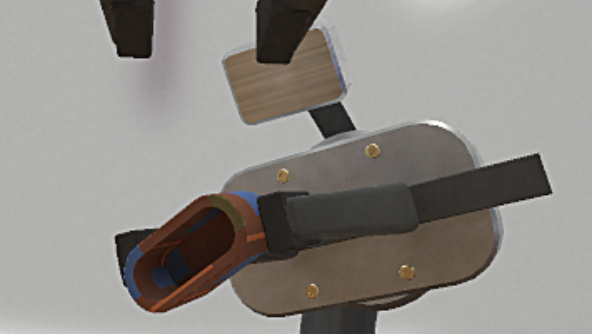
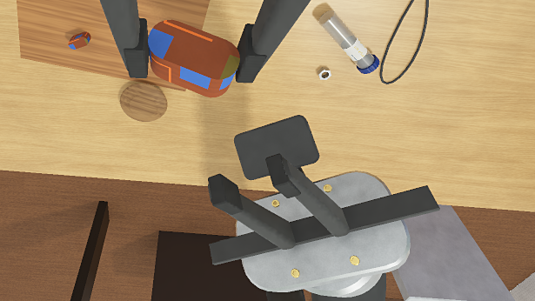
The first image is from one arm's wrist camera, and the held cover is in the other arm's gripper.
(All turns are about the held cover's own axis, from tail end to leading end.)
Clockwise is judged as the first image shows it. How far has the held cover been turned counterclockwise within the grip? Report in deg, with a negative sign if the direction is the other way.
+21.0
